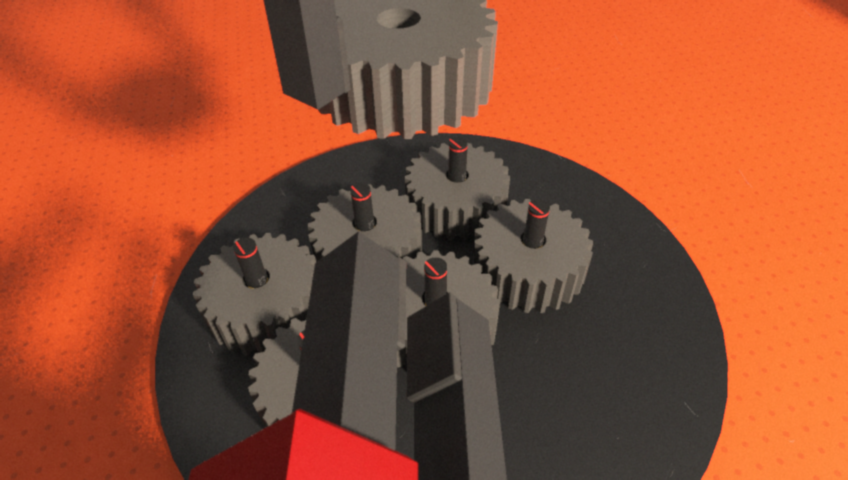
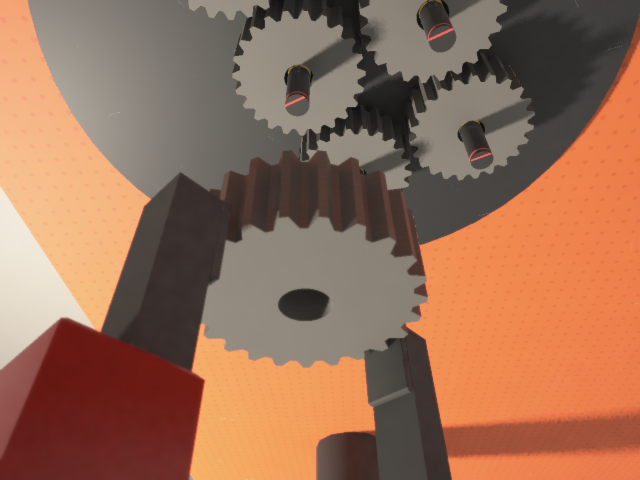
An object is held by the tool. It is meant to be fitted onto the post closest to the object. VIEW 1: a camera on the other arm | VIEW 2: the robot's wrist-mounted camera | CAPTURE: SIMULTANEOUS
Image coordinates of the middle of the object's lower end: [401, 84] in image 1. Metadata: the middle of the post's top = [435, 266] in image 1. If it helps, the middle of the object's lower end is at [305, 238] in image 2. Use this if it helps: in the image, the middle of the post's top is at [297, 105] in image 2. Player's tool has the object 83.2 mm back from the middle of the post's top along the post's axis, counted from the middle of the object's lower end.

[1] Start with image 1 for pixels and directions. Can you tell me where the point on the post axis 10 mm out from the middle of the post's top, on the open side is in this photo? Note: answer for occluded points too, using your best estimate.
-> [435, 249]
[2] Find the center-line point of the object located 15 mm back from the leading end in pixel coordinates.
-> [399, 39]
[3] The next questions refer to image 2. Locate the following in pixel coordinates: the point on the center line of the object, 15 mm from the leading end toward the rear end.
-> [305, 283]
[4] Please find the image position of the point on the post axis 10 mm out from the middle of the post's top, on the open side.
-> [296, 119]
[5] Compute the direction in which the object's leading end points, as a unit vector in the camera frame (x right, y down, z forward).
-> [-0.01, -0.72, 0.70]
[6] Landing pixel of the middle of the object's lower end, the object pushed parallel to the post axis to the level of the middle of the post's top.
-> [310, 82]
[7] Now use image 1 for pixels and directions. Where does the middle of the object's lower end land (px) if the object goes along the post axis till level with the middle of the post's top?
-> [410, 259]
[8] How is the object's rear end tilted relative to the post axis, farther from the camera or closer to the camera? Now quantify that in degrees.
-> 1° farther
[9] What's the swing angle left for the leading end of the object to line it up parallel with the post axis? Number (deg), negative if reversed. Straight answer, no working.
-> -1
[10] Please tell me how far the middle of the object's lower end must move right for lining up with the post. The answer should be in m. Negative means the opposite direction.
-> 0.010
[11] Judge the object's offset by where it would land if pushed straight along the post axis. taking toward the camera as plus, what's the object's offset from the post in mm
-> -4 mm
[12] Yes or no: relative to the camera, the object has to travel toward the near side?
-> Yes
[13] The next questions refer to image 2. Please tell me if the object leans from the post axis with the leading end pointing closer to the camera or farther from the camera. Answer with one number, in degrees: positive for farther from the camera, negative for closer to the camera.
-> -1
